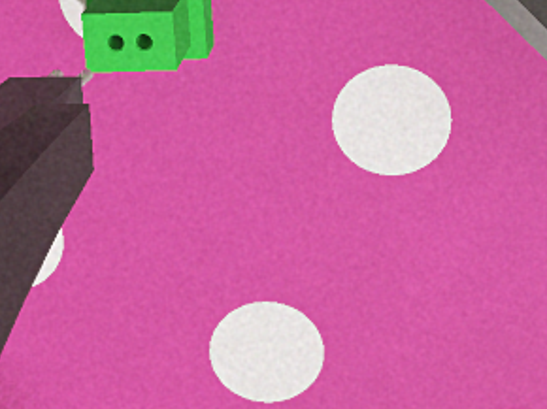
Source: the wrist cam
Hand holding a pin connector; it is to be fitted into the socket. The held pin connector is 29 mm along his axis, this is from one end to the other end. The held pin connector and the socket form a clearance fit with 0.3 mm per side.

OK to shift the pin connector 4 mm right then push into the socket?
No. Swing the pin connector's back end 2.7 degrees right and 5.2 degrees down in the image, pivoting on its tip. Then make that move, and push it straight in.
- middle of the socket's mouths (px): (129, 42)
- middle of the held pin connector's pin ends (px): (72, 74)
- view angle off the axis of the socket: 24.8 degrees
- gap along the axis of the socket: 10 mm
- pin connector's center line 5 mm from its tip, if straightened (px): (59, 91)
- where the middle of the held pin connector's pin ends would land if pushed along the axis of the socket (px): (95, 44)
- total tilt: 5.9 degrees
